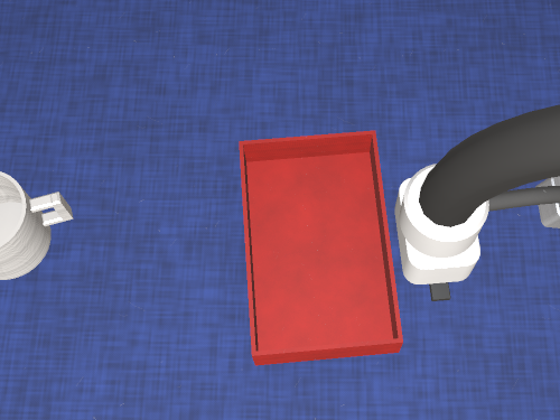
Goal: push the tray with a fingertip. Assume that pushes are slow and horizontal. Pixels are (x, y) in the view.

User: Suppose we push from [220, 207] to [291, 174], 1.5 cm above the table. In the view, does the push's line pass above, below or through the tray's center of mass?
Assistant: Above it

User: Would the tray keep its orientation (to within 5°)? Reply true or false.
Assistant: false
